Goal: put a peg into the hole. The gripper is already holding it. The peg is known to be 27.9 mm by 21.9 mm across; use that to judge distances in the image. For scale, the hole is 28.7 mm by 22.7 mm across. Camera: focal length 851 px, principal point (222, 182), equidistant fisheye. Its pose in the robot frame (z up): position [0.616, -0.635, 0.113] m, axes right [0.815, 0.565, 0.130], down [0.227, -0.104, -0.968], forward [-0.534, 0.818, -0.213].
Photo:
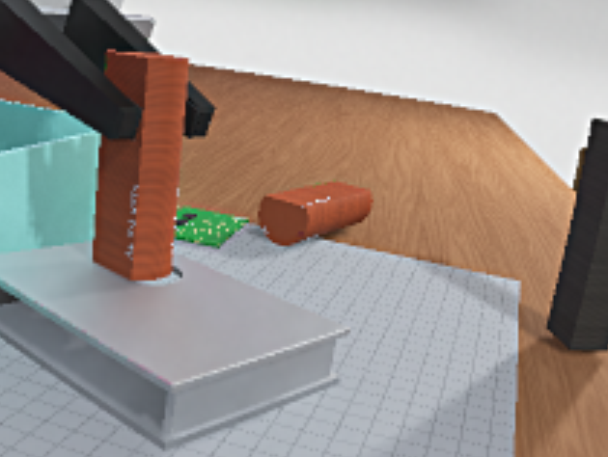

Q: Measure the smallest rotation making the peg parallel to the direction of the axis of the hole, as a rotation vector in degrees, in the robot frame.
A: [0, 3, 0]
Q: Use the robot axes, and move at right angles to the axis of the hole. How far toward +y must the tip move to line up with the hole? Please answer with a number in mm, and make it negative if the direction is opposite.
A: 3.1
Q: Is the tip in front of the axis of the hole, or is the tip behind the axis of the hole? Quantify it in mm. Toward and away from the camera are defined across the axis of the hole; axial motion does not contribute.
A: Hard to tell from this view: somewhere between 11.0 mm in front and 2.0 mm behind. I'd look again from closer, or from another side.
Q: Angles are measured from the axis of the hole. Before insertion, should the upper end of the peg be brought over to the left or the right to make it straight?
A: right
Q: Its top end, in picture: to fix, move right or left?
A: right
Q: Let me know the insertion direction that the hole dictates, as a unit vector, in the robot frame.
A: [0.00, 0.00, -1.00]
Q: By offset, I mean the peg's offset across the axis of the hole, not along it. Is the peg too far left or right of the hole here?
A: left
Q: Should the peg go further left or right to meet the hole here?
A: right
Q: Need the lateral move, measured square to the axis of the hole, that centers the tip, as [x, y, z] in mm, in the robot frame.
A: [2.1, 3.1, 0.0]
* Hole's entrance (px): (140, 270)
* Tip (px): (130, 268)
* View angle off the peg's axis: 73°
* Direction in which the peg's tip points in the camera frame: [-0.09, 0.98, 0.19]
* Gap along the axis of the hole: 0.8 mm
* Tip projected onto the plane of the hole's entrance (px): (130, 270)
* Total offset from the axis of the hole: 3.7 mm
